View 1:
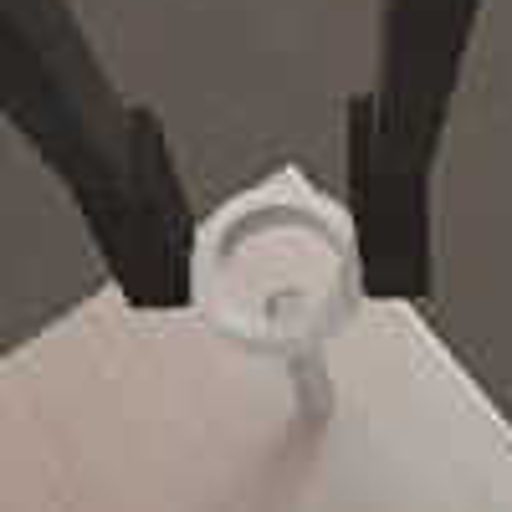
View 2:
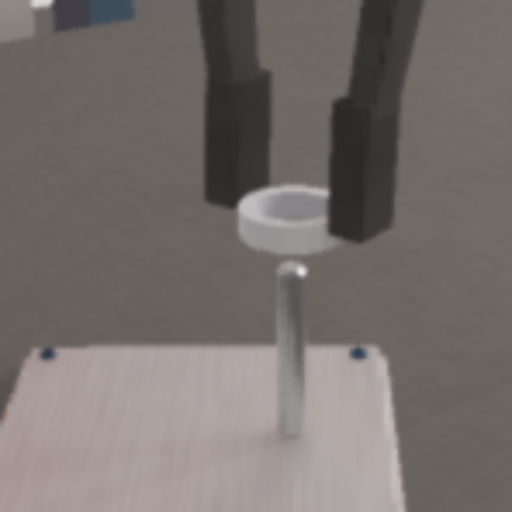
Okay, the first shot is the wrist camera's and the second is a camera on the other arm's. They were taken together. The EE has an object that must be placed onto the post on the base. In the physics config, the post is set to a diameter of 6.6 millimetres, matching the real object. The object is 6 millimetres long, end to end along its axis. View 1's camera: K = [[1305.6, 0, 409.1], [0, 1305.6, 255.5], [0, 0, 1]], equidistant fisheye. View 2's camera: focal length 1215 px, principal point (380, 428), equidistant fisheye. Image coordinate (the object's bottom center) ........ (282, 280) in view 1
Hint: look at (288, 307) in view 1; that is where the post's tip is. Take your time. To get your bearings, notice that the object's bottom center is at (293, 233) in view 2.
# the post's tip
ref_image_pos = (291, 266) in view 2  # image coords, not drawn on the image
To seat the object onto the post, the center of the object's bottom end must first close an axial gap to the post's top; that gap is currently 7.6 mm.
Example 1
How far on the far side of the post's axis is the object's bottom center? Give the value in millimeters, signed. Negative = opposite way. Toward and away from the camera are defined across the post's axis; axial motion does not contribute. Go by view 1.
1
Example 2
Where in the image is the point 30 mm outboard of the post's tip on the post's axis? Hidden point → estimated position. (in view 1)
(259, 210)
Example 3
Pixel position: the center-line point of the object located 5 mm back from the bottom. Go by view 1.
(277, 264)
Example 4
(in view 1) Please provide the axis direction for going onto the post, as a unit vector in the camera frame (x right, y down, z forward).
[0.04, 0.44, 0.90]
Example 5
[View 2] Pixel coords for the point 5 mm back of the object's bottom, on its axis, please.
(293, 211)
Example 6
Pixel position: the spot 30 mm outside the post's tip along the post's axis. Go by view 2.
(291, 136)
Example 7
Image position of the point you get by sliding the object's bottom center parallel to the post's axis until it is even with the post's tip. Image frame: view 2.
(293, 265)
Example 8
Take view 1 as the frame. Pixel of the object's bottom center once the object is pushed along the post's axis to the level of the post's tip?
(288, 302)
